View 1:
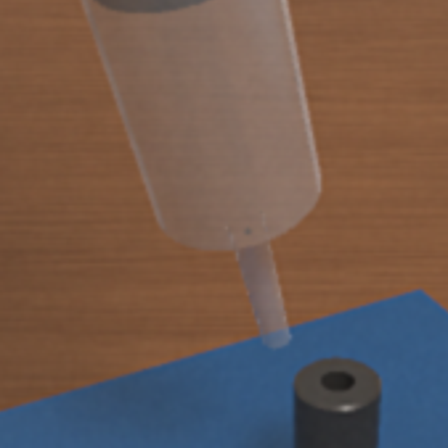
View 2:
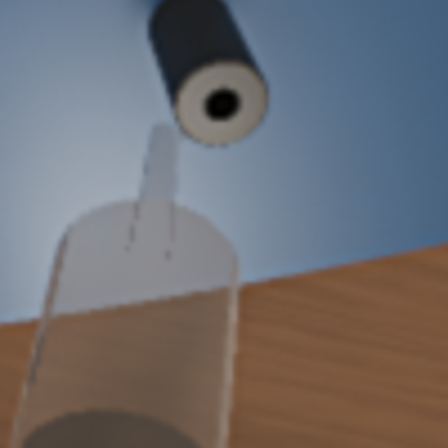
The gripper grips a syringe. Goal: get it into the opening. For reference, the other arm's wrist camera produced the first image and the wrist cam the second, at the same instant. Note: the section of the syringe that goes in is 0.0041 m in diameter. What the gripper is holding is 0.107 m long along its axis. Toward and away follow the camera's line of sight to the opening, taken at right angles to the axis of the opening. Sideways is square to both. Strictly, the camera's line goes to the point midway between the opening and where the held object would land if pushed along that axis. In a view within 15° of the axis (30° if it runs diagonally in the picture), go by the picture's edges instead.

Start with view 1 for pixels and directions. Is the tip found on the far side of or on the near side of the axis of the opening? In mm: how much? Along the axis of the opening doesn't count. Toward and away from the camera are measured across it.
2 mm to the near side

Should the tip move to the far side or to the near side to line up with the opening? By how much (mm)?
2 mm to the far side

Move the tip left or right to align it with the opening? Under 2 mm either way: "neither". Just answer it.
Right

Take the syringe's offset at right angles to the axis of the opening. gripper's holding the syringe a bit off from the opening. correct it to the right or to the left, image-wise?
to the right

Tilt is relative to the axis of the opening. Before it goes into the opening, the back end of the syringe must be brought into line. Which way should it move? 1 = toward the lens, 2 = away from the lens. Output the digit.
2

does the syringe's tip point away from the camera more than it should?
yes

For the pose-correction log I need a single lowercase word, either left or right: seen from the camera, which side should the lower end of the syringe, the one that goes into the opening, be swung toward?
left

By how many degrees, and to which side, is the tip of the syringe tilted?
10° to the right
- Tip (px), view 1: (276,338)
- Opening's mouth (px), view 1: (337,381)
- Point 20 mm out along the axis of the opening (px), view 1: (342,242)
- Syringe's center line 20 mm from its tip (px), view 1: (241,209)
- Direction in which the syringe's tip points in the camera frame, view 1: [0.17, 0.66, 0.73]
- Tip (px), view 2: (165,135)
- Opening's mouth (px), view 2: (222,105)
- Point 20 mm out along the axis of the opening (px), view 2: (259,197)
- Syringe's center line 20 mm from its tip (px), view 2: (148,257)
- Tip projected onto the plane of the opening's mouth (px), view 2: (155,101)
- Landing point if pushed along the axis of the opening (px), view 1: (277,390)

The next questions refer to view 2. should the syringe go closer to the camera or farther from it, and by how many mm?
farther from the camera, 3 mm
